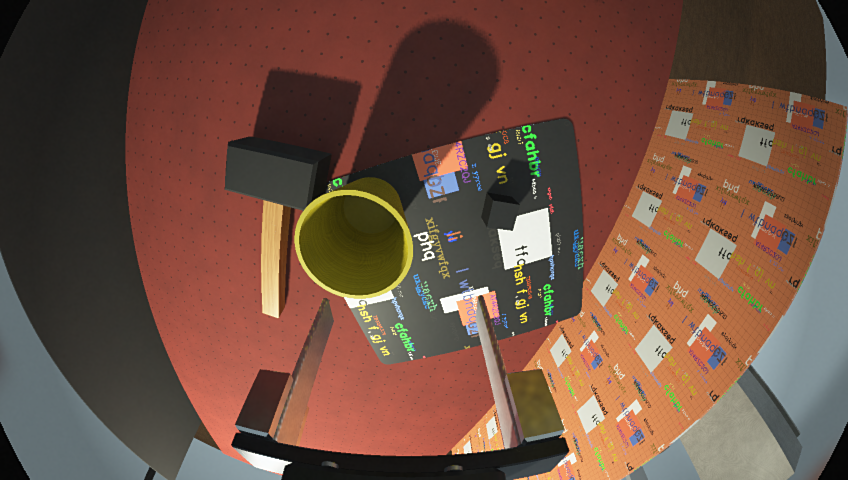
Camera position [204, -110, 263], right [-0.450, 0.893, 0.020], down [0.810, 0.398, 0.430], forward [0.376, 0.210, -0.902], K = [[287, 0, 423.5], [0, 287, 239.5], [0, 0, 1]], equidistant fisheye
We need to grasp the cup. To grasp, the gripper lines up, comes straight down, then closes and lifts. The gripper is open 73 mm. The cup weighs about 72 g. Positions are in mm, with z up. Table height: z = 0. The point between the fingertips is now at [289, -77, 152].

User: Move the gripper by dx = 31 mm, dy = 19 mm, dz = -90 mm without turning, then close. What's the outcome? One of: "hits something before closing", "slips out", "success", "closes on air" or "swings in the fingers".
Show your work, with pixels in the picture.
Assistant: Open fingertips: [368, 275] and [456, 273]
Their height above the table: 62 mm
Way in: a finger hits the cup at [361, 298].
Answer: hits something before closing

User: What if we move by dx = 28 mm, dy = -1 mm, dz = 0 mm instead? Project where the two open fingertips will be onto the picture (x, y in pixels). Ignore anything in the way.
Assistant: [317, 341] and [446, 342]

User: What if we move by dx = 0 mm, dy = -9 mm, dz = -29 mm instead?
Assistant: [329, 272] and [454, 270]
